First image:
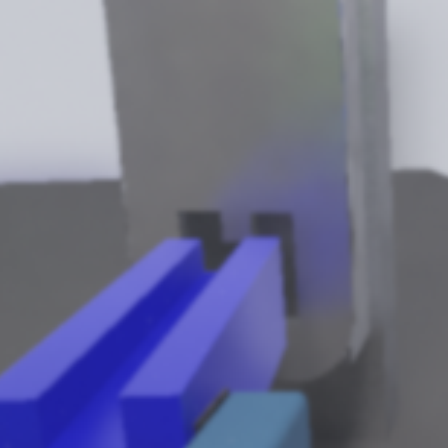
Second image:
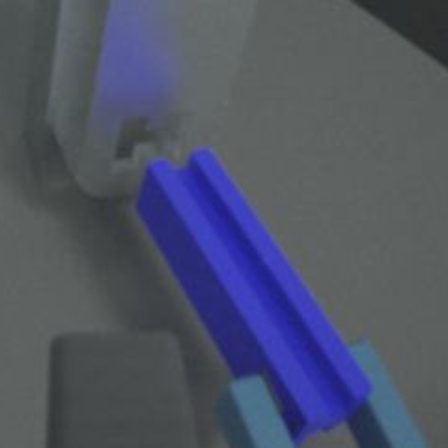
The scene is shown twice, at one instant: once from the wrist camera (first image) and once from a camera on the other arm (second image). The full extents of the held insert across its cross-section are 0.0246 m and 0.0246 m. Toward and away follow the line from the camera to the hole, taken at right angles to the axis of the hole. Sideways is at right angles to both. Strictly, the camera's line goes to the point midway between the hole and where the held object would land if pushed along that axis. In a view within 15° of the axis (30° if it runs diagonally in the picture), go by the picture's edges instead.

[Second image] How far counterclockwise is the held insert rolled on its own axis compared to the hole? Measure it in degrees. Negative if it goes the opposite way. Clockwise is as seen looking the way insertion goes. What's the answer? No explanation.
0

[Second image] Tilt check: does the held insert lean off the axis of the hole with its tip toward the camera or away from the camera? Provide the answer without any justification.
Toward

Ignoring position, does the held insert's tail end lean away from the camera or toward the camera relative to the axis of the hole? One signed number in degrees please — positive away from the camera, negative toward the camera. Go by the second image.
3

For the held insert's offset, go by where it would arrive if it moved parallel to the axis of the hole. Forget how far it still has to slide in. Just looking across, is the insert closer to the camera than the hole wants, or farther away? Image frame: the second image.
farther away

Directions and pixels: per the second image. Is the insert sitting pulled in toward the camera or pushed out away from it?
Pushed out away from the camera, 2.7 mm.

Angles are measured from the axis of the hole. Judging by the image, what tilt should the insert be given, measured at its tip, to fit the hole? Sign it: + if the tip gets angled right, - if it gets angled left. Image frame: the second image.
5°

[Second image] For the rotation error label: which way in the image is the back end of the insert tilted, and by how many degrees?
Right, 5°
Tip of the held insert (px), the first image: (227, 293)
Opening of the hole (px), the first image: (239, 268)
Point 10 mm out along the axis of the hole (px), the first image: (228, 277)
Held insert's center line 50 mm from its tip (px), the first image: (180, 359)
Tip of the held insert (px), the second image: (171, 178)
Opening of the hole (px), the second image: (151, 141)
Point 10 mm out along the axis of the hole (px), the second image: (161, 161)
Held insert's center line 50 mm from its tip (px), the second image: (240, 286)
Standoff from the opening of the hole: 16.9 mm
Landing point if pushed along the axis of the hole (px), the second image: (154, 145)
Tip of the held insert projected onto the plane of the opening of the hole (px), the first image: (247, 277)

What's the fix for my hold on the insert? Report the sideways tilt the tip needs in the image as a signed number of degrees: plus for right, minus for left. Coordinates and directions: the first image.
6°

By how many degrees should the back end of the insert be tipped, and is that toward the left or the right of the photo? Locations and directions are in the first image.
6°, toward the left.
